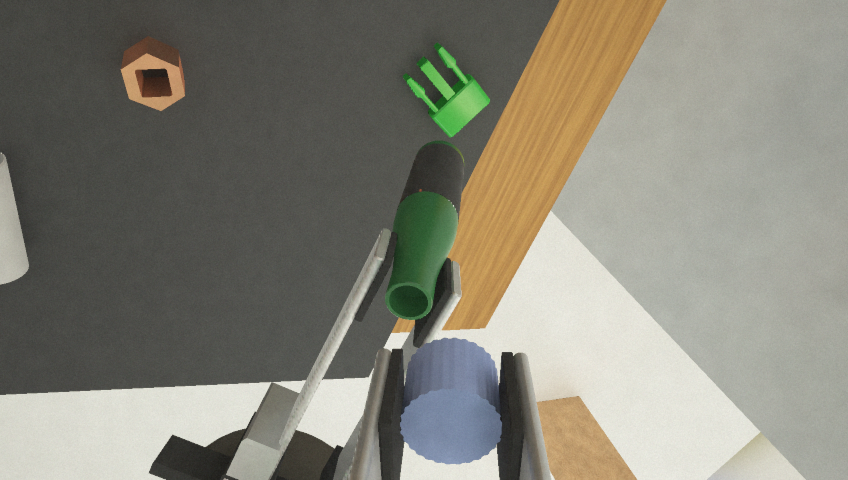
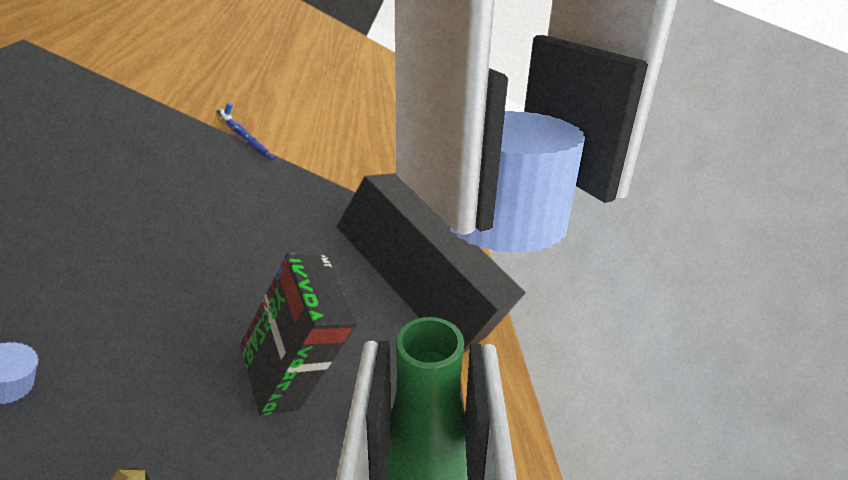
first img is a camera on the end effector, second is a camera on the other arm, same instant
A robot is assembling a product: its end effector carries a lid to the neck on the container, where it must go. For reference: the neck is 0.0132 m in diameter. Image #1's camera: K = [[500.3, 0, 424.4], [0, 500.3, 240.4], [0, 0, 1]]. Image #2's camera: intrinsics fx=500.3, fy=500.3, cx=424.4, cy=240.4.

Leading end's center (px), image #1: (451, 374)
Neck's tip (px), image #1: (408, 301)
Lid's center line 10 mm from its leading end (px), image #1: (451, 406)
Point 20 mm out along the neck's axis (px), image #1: (396, 352)
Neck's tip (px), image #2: (429, 340)
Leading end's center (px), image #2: (505, 220)
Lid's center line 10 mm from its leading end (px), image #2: (511, 166)
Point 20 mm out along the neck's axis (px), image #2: (431, 259)
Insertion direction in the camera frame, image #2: [-0.01, 0.80, 0.59]
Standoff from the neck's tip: 25 mm
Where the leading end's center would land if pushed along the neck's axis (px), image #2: (492, 322)
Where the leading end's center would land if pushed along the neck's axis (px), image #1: (457, 307)
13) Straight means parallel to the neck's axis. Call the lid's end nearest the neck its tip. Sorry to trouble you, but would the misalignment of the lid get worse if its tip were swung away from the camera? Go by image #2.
No
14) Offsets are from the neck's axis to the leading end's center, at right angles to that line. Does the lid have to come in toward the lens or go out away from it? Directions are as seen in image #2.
in
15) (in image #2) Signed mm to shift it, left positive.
12 mm
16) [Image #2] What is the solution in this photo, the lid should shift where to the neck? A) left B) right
A
